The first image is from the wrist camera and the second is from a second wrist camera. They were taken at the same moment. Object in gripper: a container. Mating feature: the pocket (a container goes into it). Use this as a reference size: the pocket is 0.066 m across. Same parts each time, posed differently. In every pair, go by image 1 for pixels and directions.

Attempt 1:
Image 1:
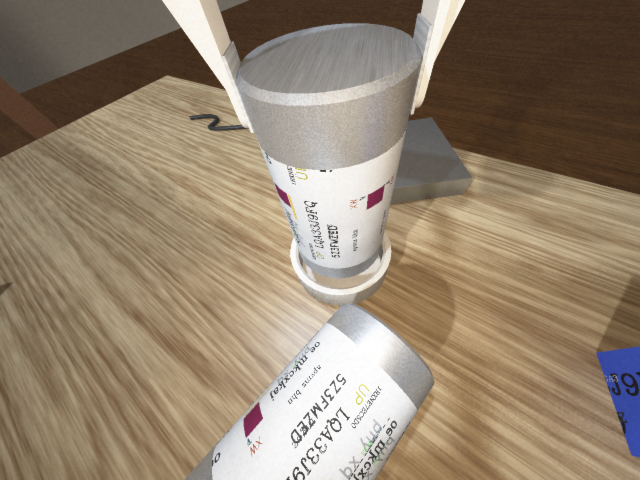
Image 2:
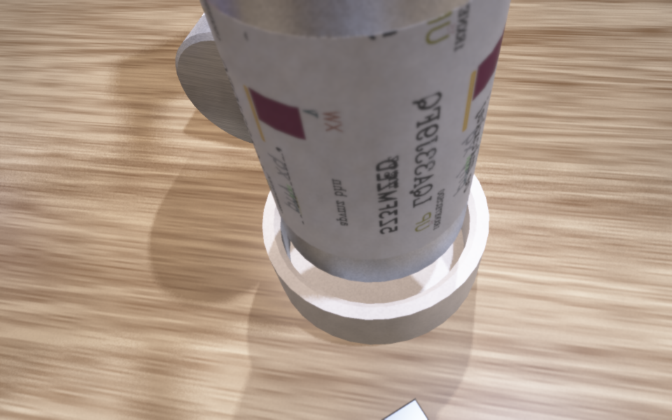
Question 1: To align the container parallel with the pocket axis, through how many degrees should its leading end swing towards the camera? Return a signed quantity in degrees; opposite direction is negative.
0
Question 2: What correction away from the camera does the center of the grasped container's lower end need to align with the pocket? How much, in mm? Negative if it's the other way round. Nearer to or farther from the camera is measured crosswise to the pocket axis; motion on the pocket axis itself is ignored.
0
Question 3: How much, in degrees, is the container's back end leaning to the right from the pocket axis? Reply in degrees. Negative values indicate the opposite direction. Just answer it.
0

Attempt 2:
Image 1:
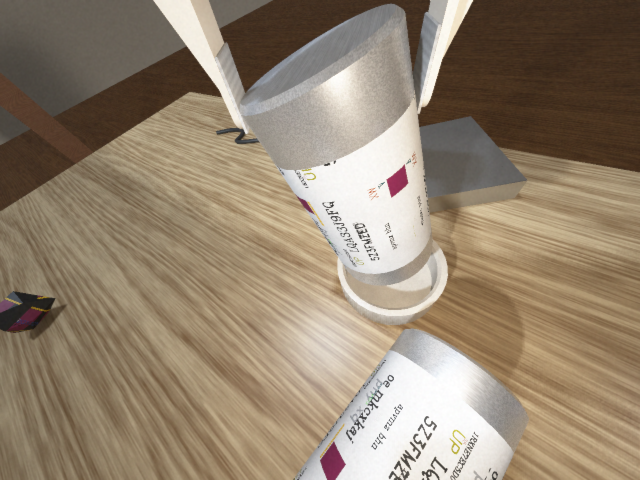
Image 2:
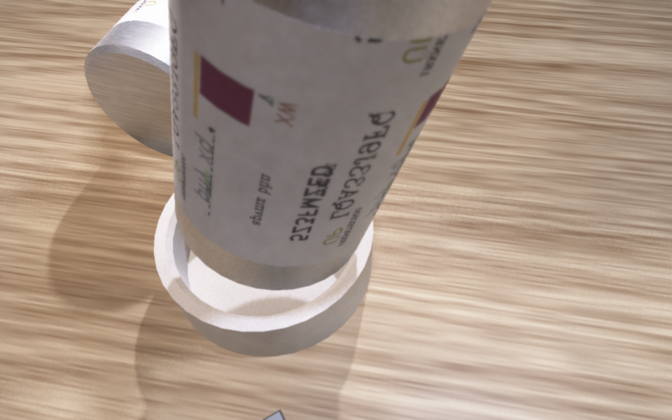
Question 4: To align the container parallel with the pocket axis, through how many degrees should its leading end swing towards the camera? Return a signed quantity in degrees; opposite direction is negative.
-2
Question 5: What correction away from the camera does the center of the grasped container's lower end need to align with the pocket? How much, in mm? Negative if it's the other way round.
-4
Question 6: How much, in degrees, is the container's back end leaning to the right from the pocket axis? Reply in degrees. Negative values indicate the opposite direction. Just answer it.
-16

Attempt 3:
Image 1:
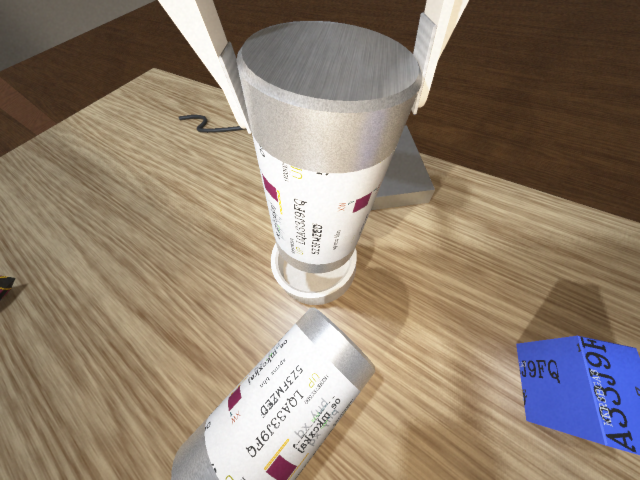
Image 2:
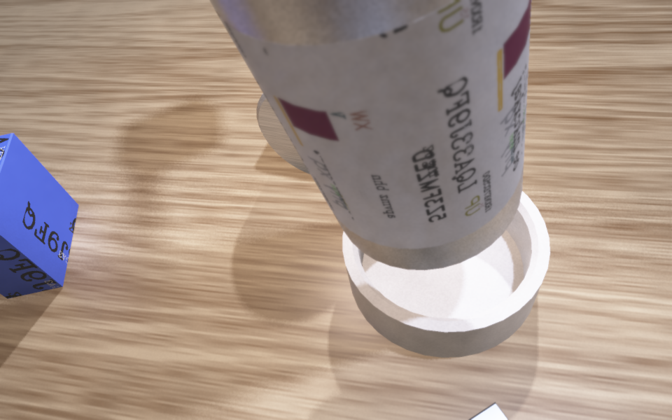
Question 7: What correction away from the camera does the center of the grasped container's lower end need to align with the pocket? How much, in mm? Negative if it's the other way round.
3
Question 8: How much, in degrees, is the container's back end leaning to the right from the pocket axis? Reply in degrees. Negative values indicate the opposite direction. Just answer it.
10

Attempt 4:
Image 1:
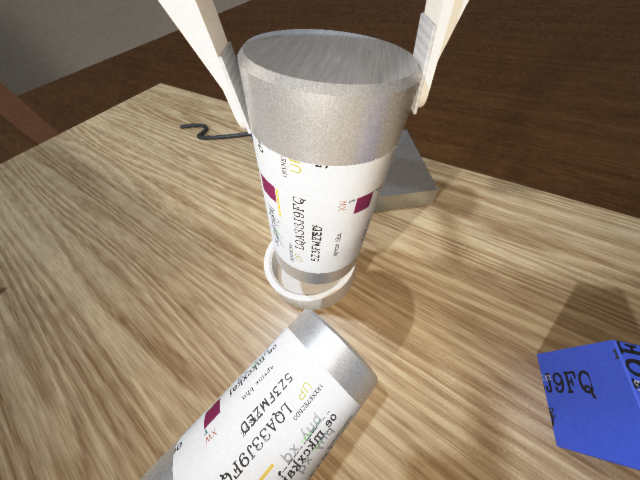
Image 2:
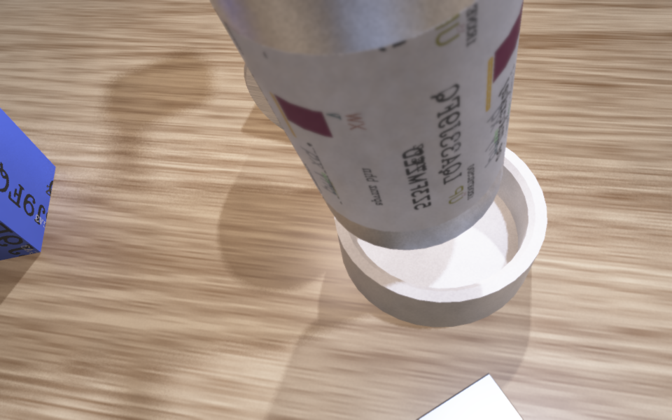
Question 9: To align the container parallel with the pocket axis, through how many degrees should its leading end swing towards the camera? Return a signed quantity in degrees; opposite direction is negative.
-1
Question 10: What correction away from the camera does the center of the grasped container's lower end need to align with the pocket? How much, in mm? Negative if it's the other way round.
8
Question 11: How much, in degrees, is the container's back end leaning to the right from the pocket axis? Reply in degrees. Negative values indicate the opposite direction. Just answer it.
10
